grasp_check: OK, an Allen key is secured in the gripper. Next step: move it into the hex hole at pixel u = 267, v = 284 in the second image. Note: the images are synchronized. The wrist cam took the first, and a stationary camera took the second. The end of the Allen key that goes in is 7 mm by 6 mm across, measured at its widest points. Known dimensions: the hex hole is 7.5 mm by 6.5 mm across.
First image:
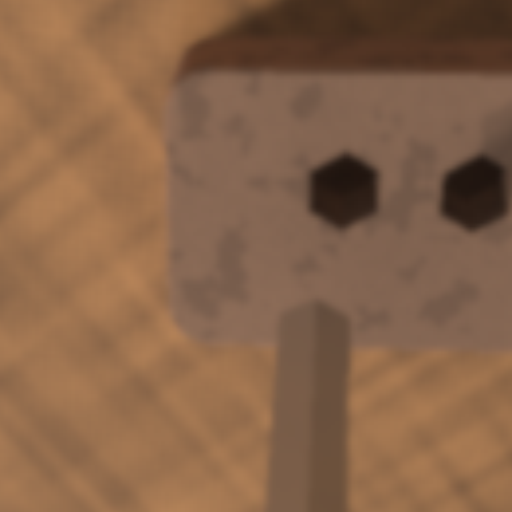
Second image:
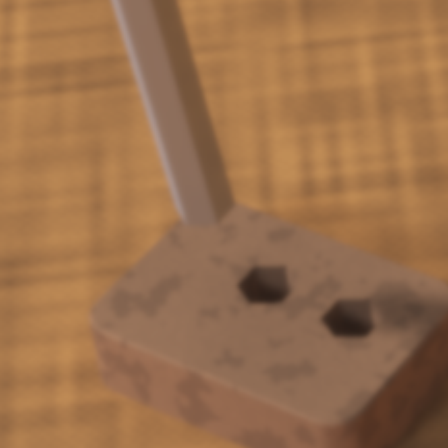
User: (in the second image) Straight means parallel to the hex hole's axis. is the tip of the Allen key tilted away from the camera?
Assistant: yes

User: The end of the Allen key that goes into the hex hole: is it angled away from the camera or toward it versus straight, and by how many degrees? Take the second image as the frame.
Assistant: Away from the camera, 5.9°

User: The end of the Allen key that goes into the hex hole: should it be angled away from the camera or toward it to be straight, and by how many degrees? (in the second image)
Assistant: Toward the camera, 5.9°

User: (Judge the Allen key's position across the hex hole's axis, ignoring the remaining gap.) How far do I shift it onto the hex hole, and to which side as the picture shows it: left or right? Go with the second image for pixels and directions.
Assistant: 6 mm to the right

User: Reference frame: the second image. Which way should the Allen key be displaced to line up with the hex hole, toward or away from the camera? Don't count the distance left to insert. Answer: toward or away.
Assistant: away

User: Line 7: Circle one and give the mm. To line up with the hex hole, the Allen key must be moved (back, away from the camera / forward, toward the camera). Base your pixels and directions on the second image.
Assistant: Back, away from the camera, 3 mm

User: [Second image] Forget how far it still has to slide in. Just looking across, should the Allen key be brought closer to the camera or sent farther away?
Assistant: farther away

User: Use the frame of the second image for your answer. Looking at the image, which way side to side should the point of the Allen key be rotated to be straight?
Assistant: Left
